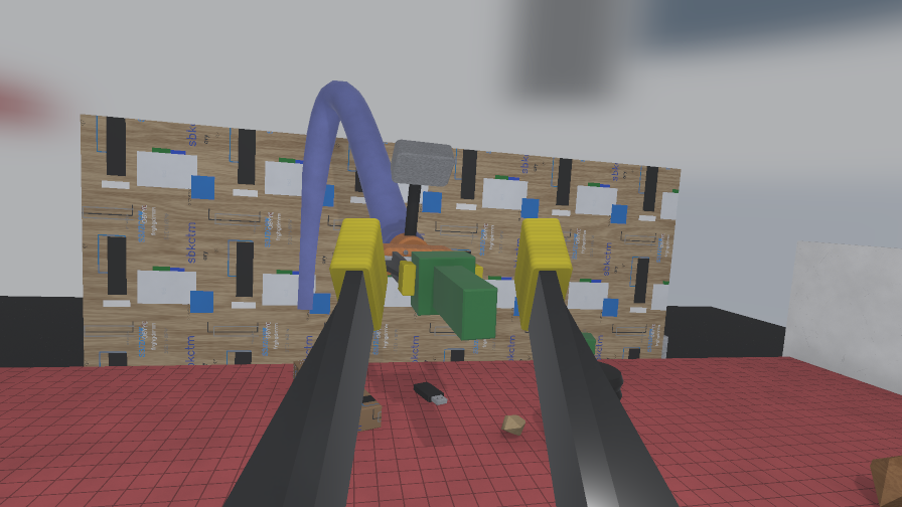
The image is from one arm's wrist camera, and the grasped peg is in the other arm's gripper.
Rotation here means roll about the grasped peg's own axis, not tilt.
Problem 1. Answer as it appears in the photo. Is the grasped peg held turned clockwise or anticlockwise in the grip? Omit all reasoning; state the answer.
Anticlockwise
